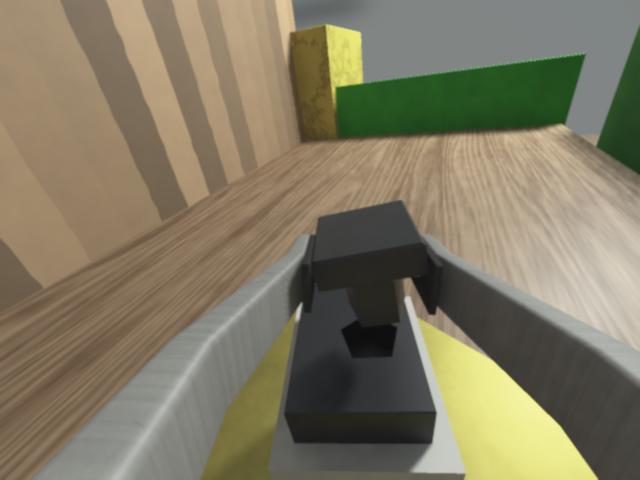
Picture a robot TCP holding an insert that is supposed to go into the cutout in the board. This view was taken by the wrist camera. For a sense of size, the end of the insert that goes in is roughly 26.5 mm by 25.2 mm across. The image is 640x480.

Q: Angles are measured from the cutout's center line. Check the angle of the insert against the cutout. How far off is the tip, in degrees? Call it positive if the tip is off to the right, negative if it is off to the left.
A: +7°

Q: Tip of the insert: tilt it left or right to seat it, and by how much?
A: Left by 7°

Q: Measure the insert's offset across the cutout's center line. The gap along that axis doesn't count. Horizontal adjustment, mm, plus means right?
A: -5 mm

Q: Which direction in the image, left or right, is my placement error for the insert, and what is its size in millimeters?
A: Right, 5 mm

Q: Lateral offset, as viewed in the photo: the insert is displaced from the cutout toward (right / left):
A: Right
